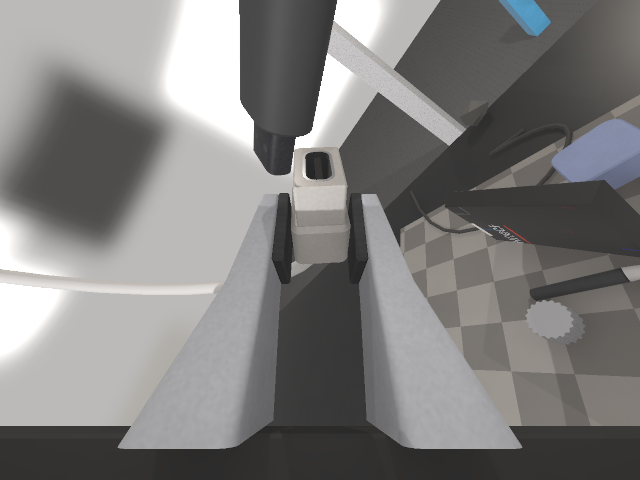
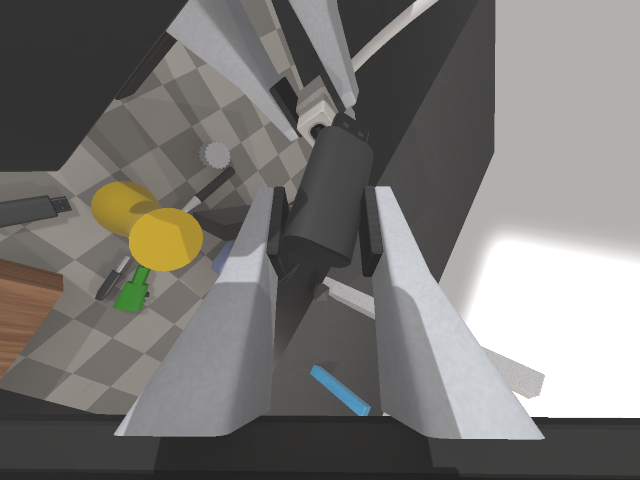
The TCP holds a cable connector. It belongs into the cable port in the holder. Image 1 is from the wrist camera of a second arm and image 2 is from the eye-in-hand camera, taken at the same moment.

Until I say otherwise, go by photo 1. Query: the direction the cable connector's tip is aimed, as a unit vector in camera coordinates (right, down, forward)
[-0.22, 0.68, 0.70]

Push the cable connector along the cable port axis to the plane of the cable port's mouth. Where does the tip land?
(272, 167)

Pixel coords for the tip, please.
(271, 160)

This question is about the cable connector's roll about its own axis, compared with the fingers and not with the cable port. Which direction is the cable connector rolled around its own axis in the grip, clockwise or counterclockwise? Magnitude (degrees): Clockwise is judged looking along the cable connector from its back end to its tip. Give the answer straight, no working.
Clockwise, 27°

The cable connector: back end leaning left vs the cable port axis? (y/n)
No

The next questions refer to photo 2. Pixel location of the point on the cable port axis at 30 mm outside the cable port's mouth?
(320, 206)

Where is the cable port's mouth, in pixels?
(325, 140)

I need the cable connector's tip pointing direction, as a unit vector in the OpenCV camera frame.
[0.24, -0.87, 0.43]

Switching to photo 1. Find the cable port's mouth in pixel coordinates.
(318, 164)

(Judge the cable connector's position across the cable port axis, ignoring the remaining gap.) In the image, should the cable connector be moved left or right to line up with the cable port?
Right

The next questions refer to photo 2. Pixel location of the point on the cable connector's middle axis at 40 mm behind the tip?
(320, 236)

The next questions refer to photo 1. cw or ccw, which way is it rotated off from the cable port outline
ccw

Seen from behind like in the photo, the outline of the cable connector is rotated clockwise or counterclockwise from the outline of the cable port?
counterclockwise

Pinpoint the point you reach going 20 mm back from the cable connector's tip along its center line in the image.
(281, 49)

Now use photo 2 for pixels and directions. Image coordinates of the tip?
(351, 126)

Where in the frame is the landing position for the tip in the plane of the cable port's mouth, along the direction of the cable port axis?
(351, 123)

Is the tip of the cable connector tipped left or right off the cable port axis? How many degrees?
Right, 11°

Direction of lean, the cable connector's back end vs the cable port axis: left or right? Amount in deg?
Left, 11°
